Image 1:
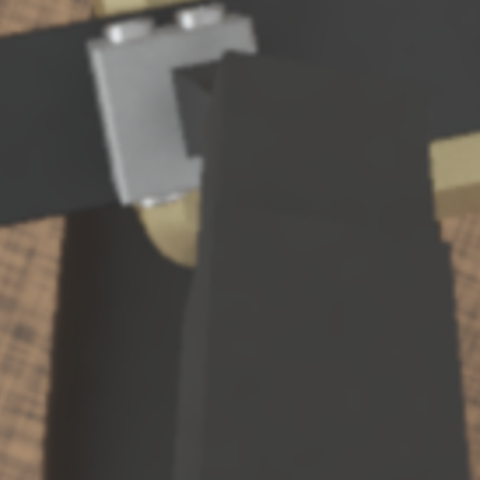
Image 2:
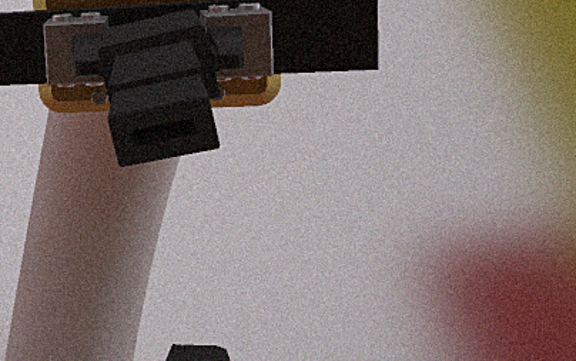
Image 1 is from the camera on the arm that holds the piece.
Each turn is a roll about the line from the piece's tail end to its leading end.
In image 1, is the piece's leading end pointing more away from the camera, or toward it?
away

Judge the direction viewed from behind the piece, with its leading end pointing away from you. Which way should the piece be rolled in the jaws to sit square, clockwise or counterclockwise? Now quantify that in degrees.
counterclockwise, 10.1°

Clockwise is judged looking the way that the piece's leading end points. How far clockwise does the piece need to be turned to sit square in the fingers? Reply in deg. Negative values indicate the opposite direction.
-10.1

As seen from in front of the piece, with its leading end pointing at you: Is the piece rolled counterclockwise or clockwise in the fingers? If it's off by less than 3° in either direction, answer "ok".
counterclockwise

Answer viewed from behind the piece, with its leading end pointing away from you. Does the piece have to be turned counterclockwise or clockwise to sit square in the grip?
counterclockwise
